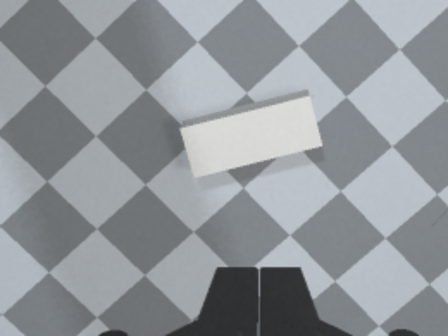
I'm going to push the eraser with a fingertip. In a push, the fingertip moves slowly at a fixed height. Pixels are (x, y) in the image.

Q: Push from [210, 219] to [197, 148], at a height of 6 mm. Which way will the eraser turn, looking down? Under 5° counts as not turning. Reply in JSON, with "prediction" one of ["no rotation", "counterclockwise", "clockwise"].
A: {"prediction": "clockwise"}
